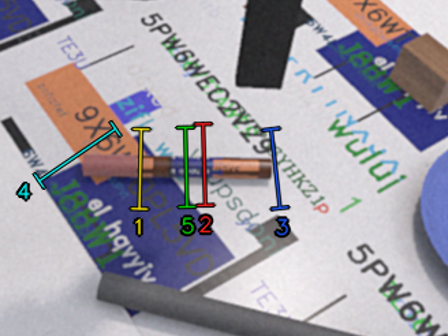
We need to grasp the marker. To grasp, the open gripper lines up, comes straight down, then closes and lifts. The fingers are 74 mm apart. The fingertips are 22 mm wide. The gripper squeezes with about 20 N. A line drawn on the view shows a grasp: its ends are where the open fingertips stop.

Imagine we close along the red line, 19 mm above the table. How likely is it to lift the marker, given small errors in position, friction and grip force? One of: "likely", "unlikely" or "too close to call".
unlikely
